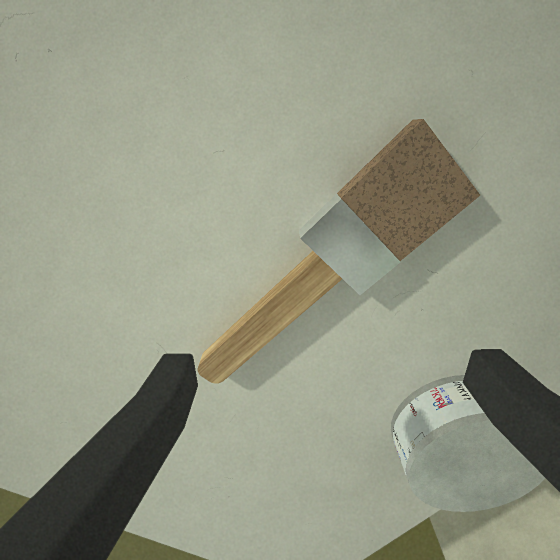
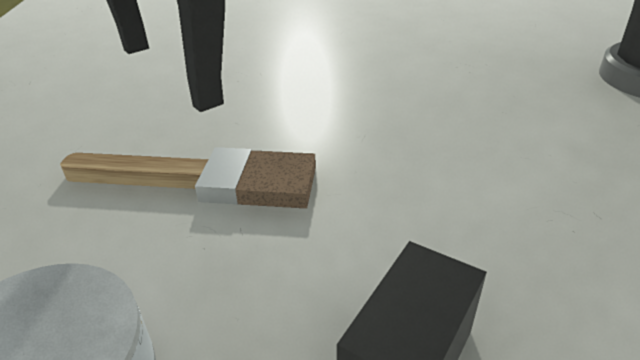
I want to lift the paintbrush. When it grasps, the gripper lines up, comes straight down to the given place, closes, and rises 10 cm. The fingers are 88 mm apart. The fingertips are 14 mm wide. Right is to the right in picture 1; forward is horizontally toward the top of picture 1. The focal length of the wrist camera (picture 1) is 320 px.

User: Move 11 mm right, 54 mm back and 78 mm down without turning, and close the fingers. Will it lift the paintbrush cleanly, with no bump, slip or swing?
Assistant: No.

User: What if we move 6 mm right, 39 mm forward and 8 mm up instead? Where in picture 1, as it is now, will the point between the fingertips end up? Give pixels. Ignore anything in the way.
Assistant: (369, 270)

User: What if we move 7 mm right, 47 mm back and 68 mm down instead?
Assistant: (320, 352)
